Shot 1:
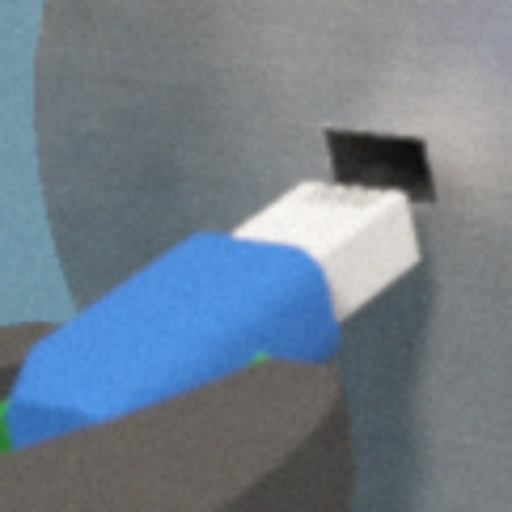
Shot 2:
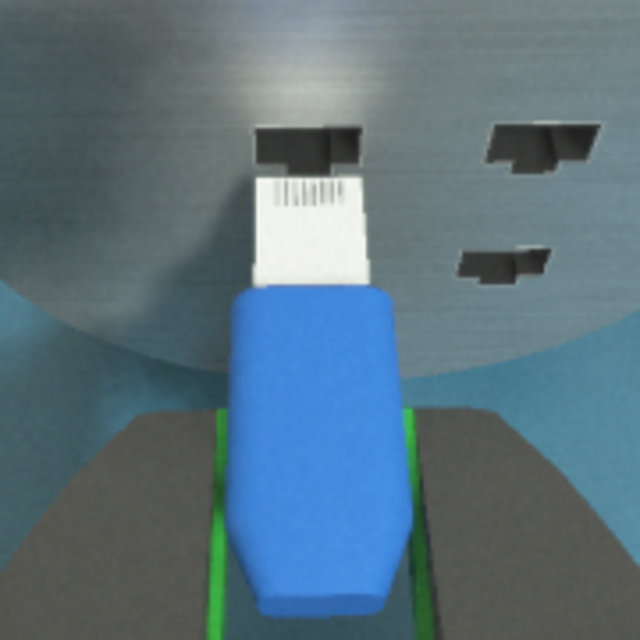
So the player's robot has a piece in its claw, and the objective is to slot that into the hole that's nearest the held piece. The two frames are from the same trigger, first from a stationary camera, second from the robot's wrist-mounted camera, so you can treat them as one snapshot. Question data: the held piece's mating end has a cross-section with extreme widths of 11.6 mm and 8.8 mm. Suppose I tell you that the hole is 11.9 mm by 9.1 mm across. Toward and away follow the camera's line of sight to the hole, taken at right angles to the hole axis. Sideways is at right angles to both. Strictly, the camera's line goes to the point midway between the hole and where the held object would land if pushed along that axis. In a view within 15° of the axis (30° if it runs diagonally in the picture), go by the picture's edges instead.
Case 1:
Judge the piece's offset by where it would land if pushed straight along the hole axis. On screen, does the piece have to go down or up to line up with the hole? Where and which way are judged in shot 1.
Up
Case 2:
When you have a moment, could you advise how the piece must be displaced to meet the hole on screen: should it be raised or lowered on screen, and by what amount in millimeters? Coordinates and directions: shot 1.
Raised, 3 mm
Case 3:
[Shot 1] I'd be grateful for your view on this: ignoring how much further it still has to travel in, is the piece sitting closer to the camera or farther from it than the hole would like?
farther
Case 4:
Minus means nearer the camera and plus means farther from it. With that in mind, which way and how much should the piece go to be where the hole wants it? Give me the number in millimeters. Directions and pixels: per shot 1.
-2 mm
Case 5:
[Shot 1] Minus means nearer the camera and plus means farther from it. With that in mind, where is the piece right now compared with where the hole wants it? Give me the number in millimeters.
+2 mm
